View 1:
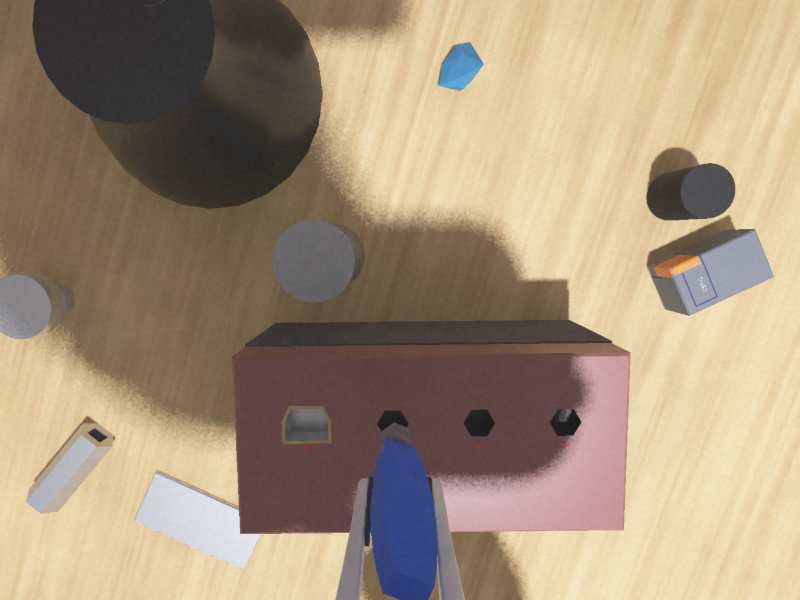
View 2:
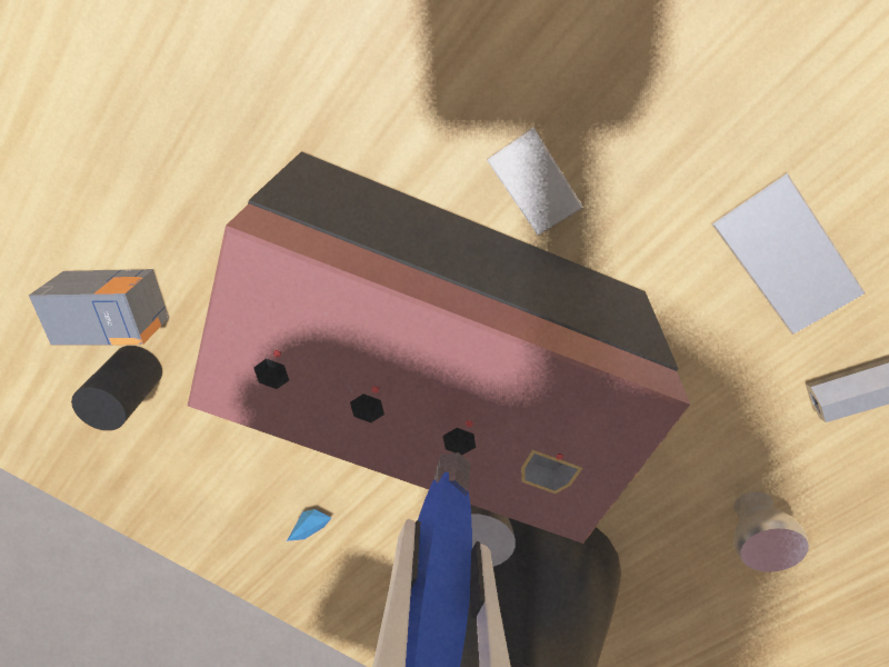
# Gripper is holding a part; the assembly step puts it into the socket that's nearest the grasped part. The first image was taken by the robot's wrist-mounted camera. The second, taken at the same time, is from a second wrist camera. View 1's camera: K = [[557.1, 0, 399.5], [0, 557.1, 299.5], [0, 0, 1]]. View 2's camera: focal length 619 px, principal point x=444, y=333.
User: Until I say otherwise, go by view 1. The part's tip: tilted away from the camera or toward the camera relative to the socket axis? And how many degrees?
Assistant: Toward, 2°
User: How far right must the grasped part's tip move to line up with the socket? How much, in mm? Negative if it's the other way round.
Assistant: -1.1
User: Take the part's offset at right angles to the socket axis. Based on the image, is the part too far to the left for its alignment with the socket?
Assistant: No
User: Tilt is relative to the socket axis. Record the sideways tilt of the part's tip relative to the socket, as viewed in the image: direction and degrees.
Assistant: Left, 2°
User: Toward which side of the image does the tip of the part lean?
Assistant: Left
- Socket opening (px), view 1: x=392, y=424
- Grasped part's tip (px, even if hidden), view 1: x=395, y=436
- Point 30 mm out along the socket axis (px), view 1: x=391, y=462
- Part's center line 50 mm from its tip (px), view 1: x=403, y=532
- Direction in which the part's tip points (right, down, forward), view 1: [-0.04, -0.16, 0.99]
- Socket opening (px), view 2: x=459, y=441
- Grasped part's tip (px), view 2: x=453, y=465
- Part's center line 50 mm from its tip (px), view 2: x=430, y=633
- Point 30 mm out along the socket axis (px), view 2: x=451, y=525
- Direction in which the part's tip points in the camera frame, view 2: [0.10, -0.46, 0.88]
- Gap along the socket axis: 10.3 mm
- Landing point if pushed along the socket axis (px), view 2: x=456, y=439
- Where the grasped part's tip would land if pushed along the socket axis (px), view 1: x=396, y=425
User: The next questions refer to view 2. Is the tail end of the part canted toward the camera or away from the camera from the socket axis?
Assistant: Toward
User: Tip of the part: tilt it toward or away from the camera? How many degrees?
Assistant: Toward, 3°
